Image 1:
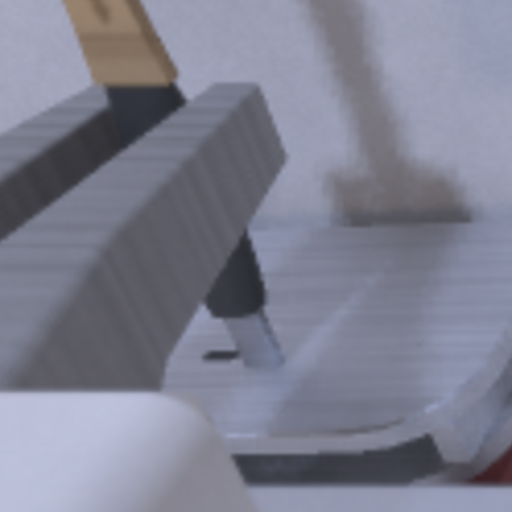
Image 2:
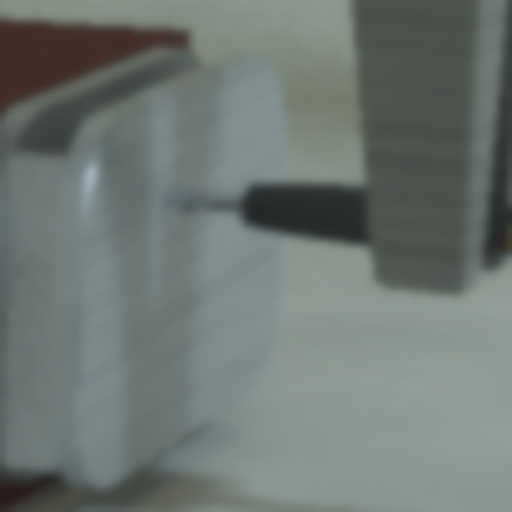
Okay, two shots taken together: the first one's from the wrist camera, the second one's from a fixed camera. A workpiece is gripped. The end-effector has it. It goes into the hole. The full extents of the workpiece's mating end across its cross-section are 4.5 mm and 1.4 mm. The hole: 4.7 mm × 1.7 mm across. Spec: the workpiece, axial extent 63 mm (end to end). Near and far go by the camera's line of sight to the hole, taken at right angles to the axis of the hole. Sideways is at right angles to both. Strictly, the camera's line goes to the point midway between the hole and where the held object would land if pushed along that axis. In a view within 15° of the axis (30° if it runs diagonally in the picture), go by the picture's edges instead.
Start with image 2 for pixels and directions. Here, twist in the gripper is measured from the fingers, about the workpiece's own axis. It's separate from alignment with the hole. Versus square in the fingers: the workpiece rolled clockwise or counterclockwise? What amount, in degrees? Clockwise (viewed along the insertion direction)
Unclear from this view: somewhere between 15.0 degrees clockwise and 16.0 degrees counterclockwise. I'd look again from closer, or from another side.
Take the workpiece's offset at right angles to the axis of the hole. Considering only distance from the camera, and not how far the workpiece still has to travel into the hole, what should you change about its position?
Move it farther from the camera
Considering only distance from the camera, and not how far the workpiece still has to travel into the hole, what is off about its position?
It is too close to the camera
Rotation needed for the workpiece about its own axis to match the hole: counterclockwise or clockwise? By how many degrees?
Hard to tell from this view: somewhere between 7.0 degrees clockwise and 24.0 degrees counterclockwise. I'd look again from closer, or from another side.
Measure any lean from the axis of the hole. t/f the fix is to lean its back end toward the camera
false
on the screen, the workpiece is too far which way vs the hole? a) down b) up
b
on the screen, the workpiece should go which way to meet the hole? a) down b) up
a
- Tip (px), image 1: [265, 364]
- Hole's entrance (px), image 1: [221, 355]
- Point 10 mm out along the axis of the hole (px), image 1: [181, 288]
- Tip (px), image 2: [171, 196]
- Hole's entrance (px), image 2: [188, 205]
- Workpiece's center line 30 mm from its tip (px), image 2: [457, 225]
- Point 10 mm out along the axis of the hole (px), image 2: [282, 212]
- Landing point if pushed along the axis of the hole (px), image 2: [168, 195]
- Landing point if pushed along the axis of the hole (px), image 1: [266, 366]
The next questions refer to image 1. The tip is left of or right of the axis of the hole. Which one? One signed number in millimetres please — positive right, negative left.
3.2
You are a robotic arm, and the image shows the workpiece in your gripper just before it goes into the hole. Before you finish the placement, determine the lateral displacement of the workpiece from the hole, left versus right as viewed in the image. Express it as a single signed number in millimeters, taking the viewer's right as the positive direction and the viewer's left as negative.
+3.2 mm
